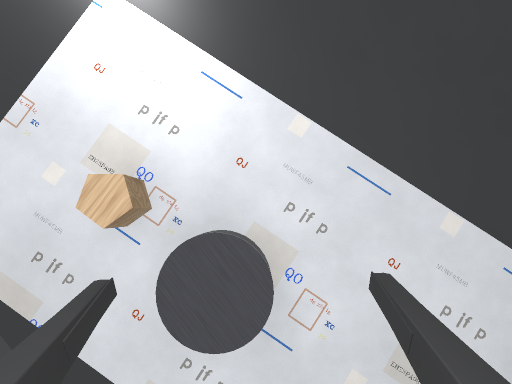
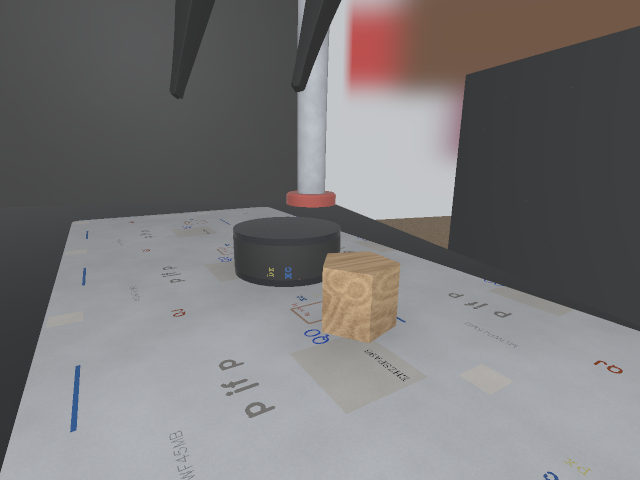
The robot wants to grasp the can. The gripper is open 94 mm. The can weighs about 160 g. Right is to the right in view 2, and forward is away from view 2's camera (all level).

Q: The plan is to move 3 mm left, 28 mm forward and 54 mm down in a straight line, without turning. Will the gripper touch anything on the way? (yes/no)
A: no
